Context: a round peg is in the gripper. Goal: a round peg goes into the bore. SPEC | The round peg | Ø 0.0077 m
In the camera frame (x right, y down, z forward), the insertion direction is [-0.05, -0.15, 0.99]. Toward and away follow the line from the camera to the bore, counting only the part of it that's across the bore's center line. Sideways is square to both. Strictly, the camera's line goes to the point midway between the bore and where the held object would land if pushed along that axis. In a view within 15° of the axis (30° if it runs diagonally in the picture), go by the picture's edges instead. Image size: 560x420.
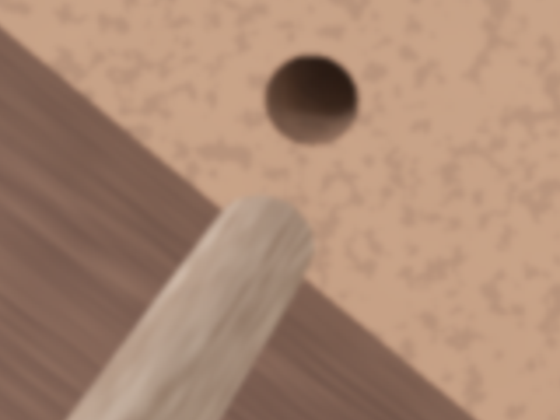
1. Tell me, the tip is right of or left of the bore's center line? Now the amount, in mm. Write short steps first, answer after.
Tip at (263, 243), bore at (311, 100)
Gap along the axis ≈ 44.9 mm
Pushed straight in, it lands at (342, 104)
Its miss has a component of 28.6 px right
Scale that way ≈ 10.69 px/mm
Offset = 28.6 / 10.69 = 2.7 mm
Answer: right, 2.7 mm
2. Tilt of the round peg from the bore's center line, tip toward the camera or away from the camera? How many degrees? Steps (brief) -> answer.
If it were straight, the round peg would be seen about 19° from end-on
It's seen about 26° from end-on
Its back end leans 26 - 19 = 7° away from the camera, so its tip points toward the camera
Answer: toward, 7°
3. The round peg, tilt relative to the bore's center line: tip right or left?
right
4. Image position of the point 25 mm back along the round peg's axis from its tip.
(164, 391)
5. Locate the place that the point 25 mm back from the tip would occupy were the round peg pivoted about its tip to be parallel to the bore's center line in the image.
(197, 358)
